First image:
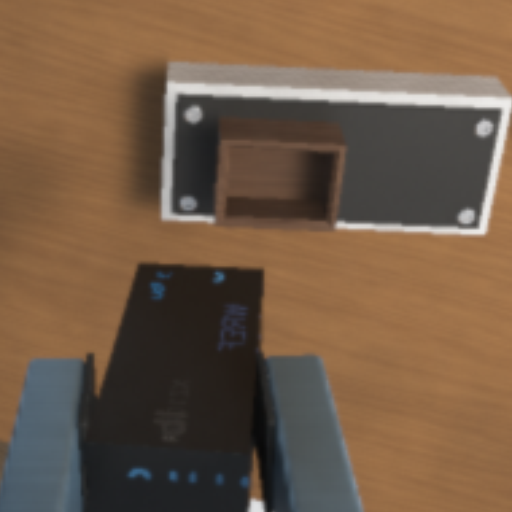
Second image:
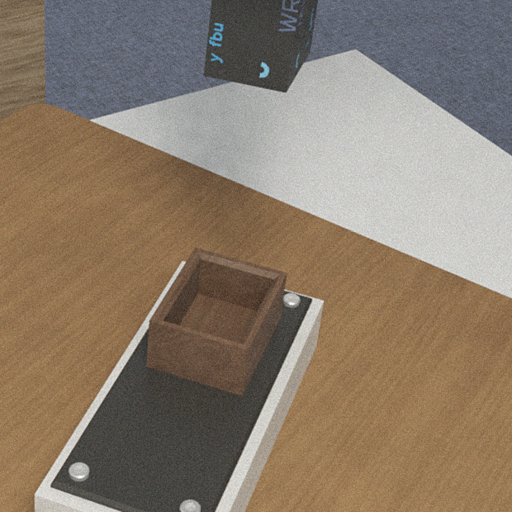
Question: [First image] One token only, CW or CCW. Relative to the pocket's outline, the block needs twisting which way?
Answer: CW
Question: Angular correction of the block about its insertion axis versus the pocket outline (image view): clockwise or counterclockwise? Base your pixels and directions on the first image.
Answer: clockwise
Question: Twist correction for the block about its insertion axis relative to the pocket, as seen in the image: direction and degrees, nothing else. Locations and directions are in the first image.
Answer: clockwise 3°
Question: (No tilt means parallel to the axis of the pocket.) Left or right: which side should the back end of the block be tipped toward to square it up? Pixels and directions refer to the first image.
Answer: Right
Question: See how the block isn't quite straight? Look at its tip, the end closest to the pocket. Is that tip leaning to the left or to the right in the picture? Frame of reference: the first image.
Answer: Right
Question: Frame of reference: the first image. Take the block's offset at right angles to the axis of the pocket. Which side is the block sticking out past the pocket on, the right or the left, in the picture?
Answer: left
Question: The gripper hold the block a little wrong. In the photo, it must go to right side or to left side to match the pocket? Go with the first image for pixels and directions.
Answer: Right side
